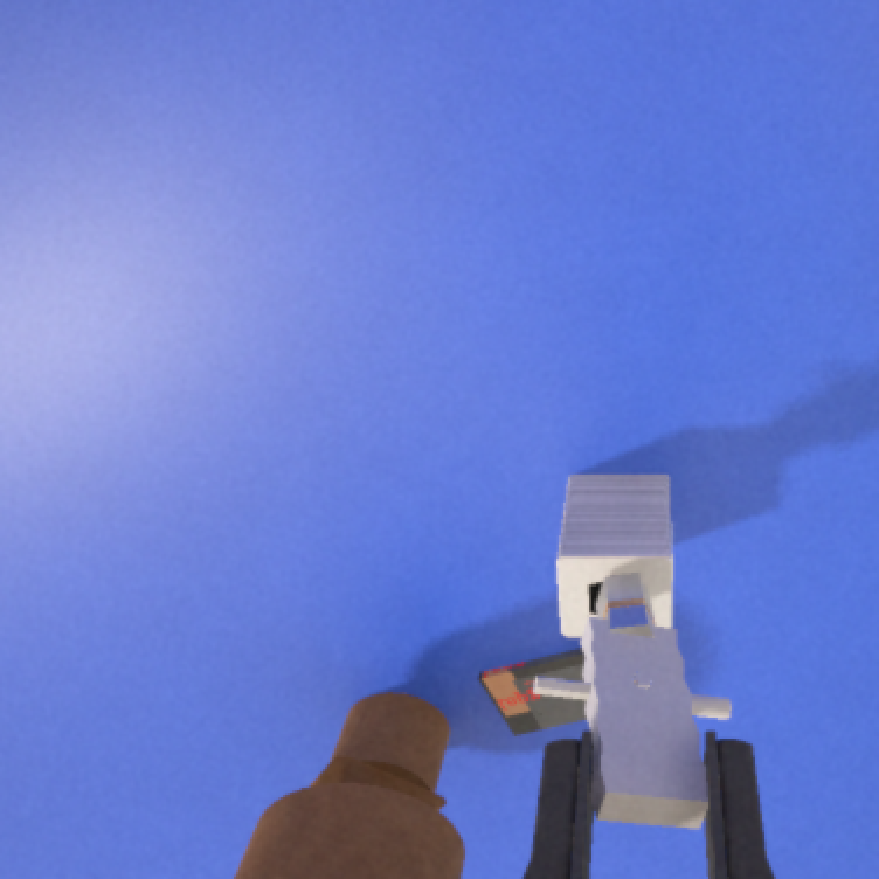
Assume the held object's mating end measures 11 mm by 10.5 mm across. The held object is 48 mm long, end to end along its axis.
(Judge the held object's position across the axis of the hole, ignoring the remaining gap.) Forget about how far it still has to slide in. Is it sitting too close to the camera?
Yes
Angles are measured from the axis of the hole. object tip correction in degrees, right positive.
7
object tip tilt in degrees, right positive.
-7
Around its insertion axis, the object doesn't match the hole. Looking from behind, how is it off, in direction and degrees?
Clockwise by 16°
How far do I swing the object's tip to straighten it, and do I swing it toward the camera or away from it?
7°, toward the camera
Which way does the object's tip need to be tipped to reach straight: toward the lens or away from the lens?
Toward the lens, by 7°.
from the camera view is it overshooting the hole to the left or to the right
to the right
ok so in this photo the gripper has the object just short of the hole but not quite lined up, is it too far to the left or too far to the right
too far to the right
